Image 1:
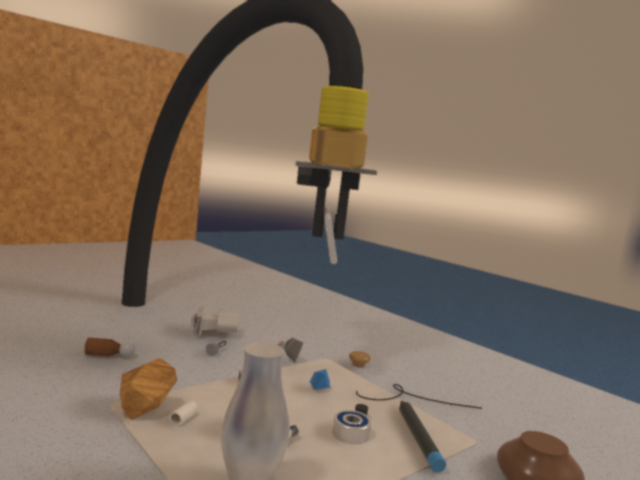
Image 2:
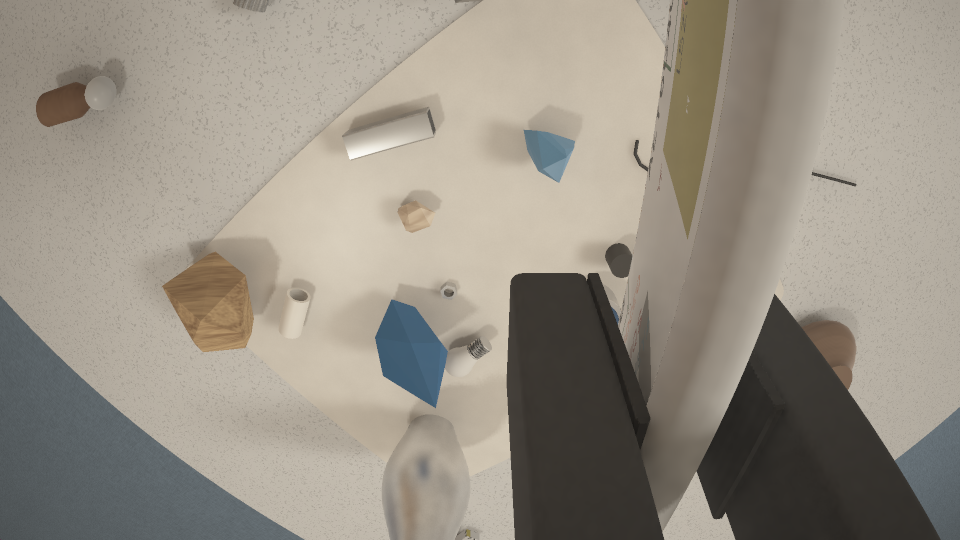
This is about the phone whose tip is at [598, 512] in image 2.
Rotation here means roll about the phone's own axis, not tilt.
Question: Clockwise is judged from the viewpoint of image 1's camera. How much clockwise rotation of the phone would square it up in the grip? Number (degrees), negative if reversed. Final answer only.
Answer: +15
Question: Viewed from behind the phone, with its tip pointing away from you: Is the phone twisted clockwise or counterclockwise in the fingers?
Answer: Clockwise
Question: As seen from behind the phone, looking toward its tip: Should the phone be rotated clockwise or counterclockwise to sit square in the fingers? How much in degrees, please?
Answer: 15° counterclockwise
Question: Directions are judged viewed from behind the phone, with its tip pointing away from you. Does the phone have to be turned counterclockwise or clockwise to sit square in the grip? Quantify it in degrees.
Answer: 15° counterclockwise
